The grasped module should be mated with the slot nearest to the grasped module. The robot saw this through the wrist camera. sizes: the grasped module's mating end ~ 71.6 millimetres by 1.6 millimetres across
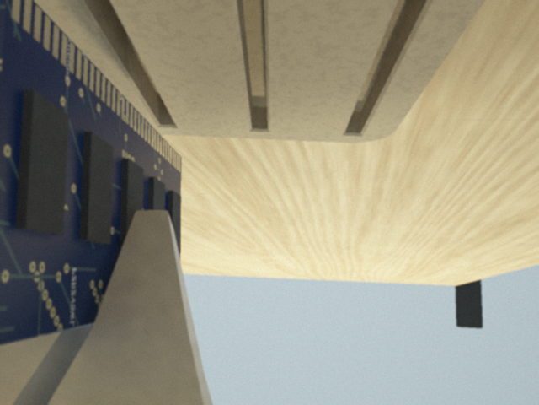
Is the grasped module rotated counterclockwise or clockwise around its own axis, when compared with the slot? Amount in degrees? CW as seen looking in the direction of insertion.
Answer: counterclockwise, 3 deg

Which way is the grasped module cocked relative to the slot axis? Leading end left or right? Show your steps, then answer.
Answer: Leading end at [127, 103]
20 mm back along its center line: [123, 227]
If it were straight, that would be at [112, 226]
The difference has a component of 11.1 px right
At about 6.72 px/mm, that's 11.1 / 6.72 = 1.7 mm
Its back end leans asin(1.7 / 20) = 5° that way, so its leading end points left
Final answer: left

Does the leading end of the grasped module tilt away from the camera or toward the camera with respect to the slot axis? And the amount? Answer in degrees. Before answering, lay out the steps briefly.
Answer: Leading end at [127, 103]
20 mm back along its center line: [123, 227]
If it were straight, that would be at [112, 226]
The difference has a component of 0.6 px away from the camera
At about 0.9 px/mm, that's 0.6 / 0.9 = 0.7 mm
Its back end leans asin(0.7 / 20) = 2° that way, so its leading end points toward the camera
Final answer: toward, 2 deg
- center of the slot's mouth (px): [122, 48]
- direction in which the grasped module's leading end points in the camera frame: [-0.02, -0.99, 0.16]
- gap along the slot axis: 9.4 mm
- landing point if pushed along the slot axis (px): [133, 50]
